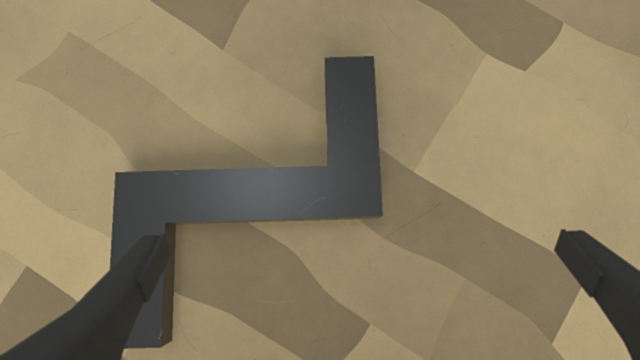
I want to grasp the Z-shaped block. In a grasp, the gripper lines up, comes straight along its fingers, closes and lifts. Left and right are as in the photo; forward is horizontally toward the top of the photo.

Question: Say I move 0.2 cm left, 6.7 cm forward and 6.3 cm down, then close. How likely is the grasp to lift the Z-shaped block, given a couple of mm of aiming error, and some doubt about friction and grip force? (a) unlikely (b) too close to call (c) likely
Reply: b

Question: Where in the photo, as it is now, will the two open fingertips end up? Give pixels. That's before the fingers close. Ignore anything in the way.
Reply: (228, 87) and (453, 84)

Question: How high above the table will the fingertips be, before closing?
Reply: 1.3 cm
